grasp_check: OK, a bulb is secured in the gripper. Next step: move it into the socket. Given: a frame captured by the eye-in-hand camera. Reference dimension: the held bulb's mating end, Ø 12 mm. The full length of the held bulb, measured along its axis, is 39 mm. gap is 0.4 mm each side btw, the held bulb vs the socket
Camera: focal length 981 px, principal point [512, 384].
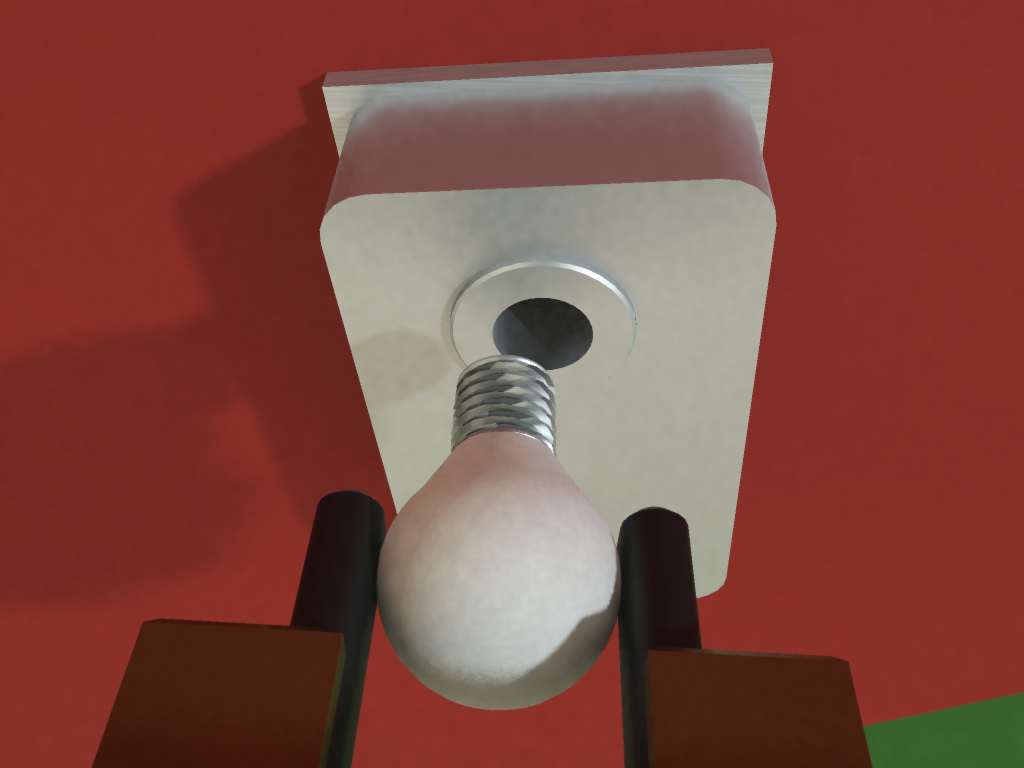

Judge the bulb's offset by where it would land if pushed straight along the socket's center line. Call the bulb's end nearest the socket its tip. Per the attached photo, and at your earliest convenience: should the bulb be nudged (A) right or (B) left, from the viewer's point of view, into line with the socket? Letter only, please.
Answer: A
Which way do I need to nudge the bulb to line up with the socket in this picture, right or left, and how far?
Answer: Right, 4 mm
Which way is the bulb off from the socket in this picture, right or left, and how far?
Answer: Left, 4 mm
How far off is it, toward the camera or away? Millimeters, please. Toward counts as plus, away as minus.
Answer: +1 mm
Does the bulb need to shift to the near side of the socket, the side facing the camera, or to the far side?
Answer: far
